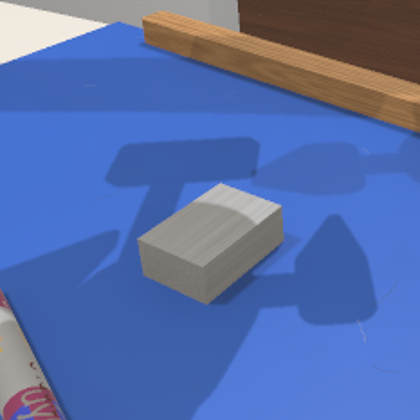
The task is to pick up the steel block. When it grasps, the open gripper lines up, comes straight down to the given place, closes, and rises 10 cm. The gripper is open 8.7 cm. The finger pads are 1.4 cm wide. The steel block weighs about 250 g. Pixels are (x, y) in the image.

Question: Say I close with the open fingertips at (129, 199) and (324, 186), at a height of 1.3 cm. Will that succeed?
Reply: No
